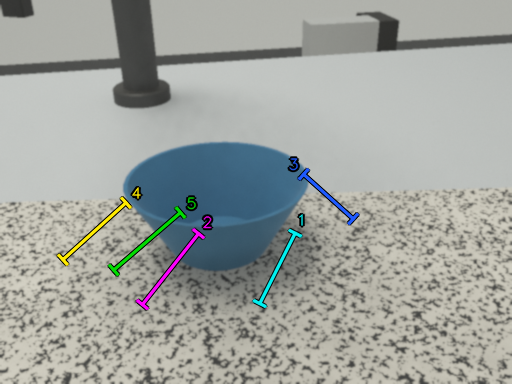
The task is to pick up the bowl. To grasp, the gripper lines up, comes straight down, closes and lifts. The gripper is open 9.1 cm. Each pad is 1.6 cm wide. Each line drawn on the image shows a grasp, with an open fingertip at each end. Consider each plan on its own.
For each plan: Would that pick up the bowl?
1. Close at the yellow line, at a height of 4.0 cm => No.
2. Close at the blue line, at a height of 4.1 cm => No.
